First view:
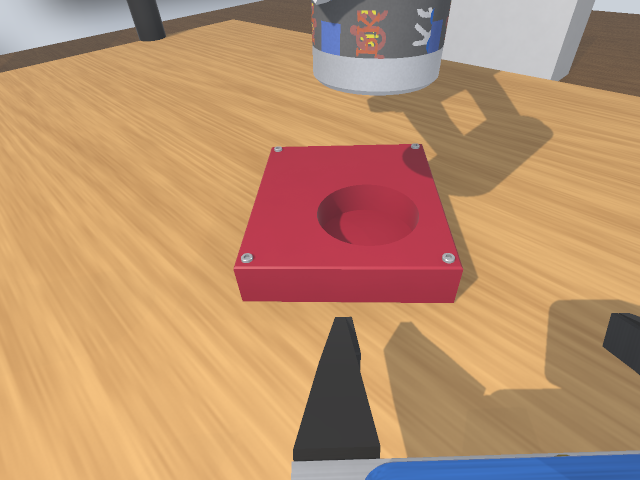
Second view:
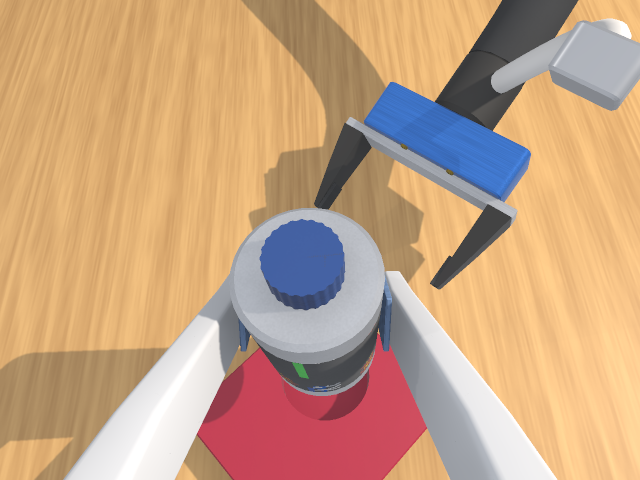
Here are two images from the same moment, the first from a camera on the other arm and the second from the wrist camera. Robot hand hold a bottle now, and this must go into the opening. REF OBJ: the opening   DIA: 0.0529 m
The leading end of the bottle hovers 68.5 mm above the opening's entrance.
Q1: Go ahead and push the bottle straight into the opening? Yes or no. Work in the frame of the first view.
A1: Yes. It's lined up and straight, so slide it straight in.

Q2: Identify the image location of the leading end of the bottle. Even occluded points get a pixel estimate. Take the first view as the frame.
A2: x=374, y=76

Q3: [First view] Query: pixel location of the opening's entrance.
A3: x=367, y=212

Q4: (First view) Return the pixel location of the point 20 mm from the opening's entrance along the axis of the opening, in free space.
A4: x=368, y=179

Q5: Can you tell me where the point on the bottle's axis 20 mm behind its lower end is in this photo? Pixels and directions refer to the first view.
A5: x=378, y=19

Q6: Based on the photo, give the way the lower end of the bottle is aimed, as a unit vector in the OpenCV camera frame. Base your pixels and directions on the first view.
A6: [0.02, 0.77, 0.63]

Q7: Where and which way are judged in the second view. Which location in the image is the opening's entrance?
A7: x=325, y=373

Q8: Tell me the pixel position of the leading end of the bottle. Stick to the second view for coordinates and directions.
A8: x=322, y=342

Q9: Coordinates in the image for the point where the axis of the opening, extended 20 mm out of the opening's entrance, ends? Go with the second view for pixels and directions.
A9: x=324, y=366

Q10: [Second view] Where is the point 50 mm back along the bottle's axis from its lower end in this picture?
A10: x=314, y=307

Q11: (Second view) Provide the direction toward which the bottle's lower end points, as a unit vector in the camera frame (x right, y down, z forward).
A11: [0.07, 0.45, 0.89]

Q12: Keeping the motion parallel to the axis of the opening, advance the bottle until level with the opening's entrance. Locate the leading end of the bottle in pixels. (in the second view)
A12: x=325, y=372

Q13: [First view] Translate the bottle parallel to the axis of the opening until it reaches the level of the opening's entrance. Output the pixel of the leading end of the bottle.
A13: x=368, y=212

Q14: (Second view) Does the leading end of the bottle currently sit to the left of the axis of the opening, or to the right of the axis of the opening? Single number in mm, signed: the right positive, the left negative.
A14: 0

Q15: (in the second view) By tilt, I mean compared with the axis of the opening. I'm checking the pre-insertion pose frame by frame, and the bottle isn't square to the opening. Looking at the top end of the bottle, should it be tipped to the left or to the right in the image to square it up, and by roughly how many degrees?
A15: To the right, about 2°

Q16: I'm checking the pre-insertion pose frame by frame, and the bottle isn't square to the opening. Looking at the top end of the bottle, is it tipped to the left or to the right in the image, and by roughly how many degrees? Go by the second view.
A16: To the left, about 2°

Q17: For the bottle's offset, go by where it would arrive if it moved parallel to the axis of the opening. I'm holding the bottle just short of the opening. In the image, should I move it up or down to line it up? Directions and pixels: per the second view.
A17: down

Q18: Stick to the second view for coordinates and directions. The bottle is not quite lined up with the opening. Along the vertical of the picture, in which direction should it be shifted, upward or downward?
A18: Downward
